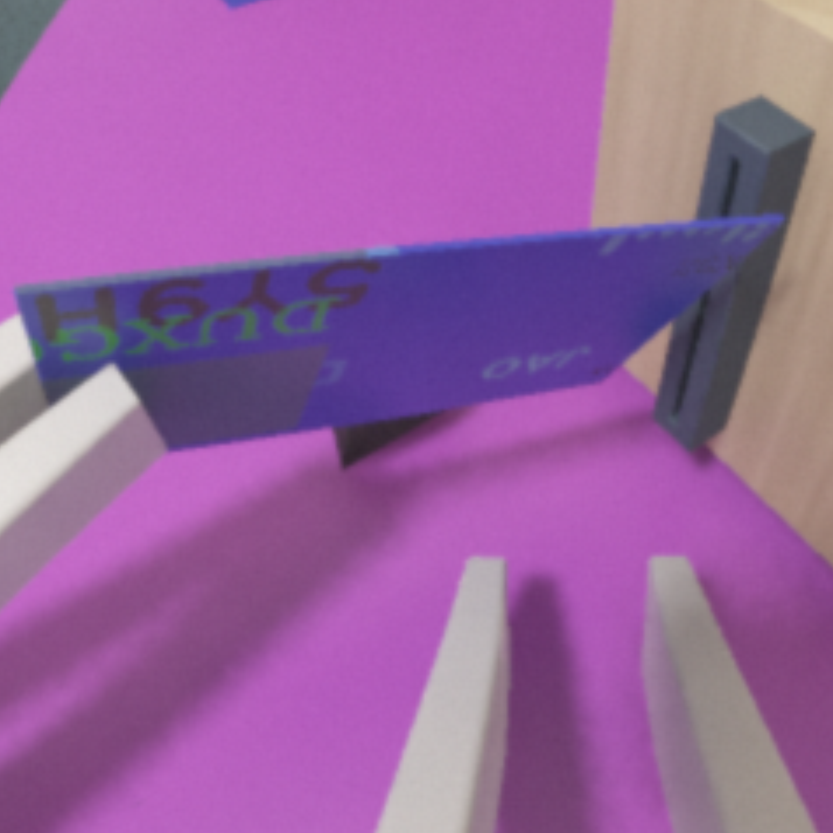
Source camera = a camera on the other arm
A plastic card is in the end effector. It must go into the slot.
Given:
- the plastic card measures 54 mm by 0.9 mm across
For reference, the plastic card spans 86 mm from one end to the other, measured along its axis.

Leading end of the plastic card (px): (679, 311)
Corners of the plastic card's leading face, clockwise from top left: (604, 375), (777, 220), (779, 226), (605, 379)
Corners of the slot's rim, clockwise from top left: (729, 163), (737, 168), (676, 419), (670, 414)
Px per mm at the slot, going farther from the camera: 3.9
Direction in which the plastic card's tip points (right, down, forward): [0.89, -0.11, 0.45]
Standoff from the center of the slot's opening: 4.0 mm
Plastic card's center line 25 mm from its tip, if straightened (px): (542, 388)
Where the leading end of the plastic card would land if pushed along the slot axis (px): (698, 300)
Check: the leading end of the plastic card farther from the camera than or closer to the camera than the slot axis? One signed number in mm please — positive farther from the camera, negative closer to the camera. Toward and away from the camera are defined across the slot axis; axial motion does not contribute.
-0.6
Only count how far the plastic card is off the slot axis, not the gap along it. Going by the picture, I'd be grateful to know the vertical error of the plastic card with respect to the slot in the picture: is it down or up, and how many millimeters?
Up, 1.1 mm
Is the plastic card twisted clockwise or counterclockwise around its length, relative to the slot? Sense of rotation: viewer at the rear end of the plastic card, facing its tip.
Clockwise
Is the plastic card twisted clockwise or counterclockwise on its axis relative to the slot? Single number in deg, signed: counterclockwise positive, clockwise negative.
-24
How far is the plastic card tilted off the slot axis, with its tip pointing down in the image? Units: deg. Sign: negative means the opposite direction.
17
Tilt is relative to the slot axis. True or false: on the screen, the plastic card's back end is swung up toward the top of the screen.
True
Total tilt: 18°
